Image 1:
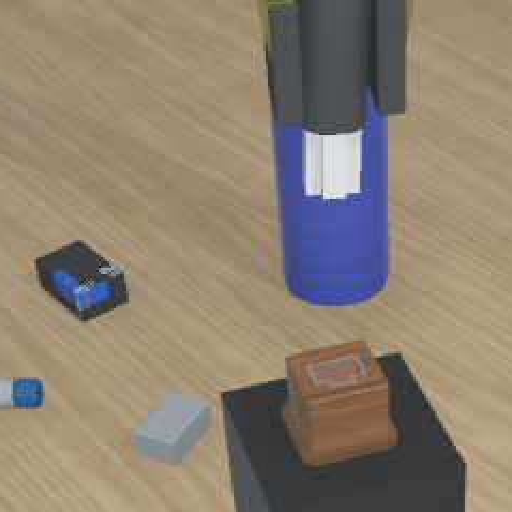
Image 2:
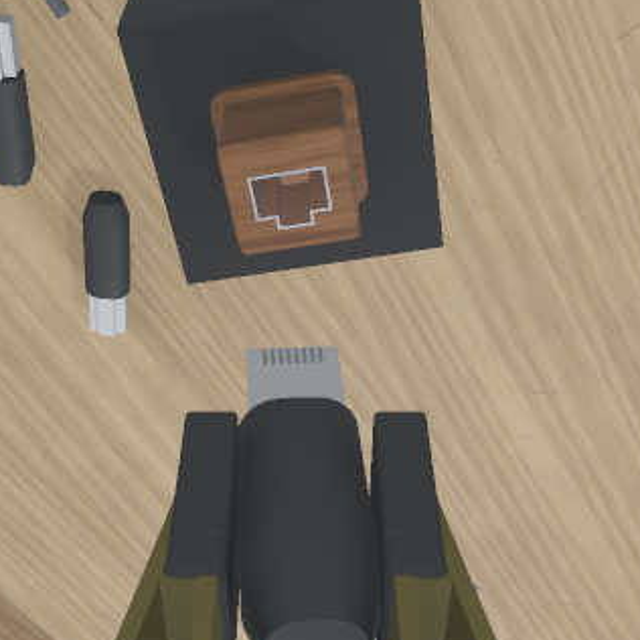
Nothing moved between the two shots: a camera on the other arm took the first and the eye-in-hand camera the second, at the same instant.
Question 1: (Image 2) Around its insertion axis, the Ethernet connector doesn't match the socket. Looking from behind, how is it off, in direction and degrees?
Clockwise by 10°
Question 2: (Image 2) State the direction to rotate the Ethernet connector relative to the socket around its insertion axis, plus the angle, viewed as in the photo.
counterclockwise, 10°
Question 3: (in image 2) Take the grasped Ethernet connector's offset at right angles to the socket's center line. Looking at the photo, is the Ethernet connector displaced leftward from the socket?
No
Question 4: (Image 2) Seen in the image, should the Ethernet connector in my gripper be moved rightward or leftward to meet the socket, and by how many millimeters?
Leftward, 1 mm
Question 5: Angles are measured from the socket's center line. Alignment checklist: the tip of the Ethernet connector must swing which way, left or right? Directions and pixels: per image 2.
right
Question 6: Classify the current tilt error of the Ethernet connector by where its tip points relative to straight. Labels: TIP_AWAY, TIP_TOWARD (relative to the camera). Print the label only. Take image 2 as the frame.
TIP_AWAY
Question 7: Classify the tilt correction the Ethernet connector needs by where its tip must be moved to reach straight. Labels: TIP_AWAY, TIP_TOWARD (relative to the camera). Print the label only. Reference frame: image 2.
TIP_TOWARD
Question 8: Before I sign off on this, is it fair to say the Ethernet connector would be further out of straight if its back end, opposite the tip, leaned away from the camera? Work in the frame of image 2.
No
